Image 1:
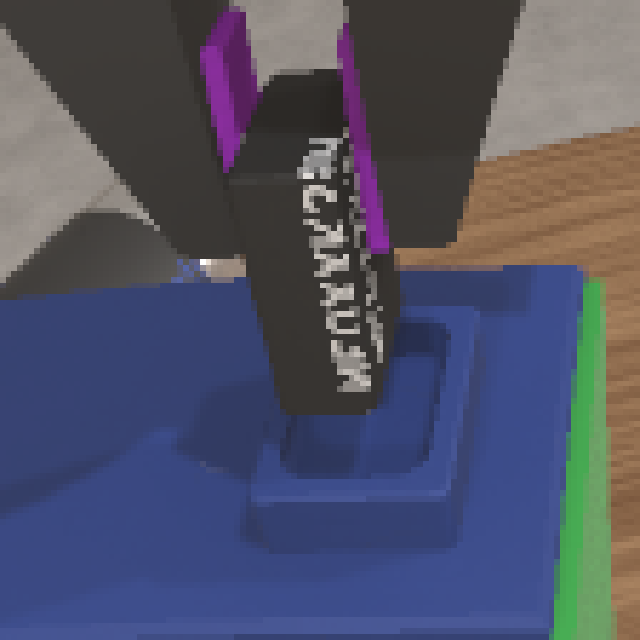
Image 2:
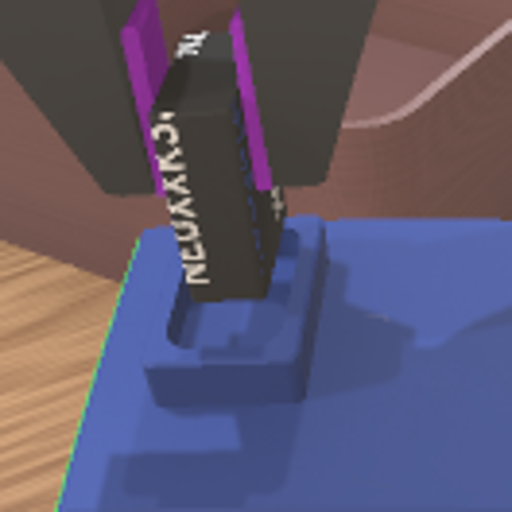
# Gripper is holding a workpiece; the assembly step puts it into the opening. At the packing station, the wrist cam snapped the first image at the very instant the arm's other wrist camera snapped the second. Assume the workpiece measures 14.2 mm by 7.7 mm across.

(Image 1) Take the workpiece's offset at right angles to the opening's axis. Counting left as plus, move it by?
-1.2 mm

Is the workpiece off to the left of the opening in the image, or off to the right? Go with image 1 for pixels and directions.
It's off to the left.

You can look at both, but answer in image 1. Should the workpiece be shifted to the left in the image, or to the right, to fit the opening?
It should be shifted to the right.
